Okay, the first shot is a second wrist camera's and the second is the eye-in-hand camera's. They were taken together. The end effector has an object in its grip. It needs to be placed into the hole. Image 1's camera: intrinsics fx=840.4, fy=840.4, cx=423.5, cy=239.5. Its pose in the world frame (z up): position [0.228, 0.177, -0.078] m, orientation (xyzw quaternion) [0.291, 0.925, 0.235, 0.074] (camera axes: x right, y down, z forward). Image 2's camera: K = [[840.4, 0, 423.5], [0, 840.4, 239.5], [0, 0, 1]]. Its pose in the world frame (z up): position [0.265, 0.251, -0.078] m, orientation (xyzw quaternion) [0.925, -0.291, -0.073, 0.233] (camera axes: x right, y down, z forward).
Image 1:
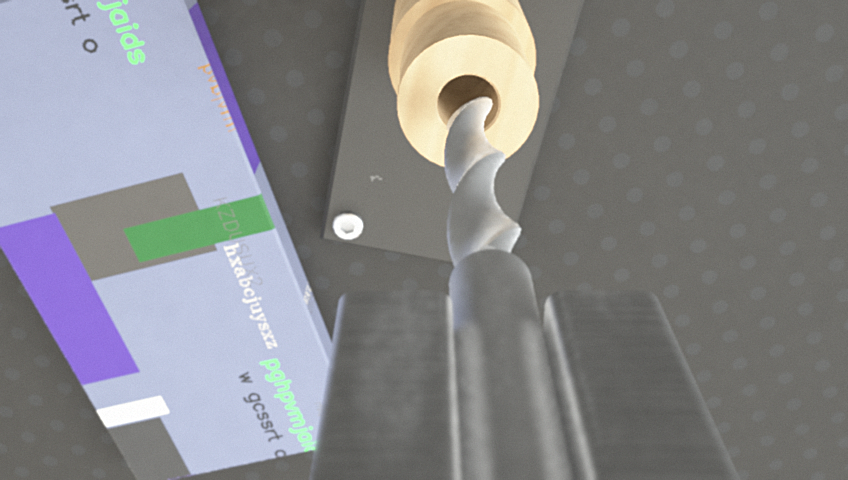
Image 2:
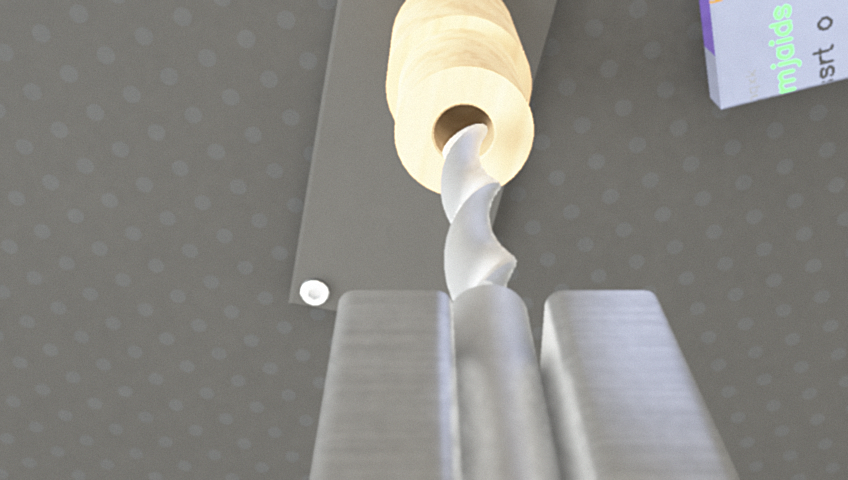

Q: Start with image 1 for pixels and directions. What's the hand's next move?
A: It's lined up and straight, so guide it straight in.
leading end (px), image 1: (469, 115)
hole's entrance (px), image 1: (467, 105)
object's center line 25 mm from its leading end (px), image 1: (479, 195)
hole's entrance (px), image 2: (464, 134)
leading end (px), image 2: (464, 141)
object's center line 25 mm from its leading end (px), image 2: (475, 225)
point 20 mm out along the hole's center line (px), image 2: (471, 194)
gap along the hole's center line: 3.4 mm
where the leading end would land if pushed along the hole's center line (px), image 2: (463, 132)
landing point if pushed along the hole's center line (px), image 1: (468, 106)

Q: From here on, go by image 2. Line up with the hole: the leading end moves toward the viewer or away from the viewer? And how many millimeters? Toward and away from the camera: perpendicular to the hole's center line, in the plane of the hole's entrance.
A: 0.2 mm away

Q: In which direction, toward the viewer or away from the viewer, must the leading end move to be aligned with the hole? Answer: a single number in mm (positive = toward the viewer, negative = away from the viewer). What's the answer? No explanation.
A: -0.2
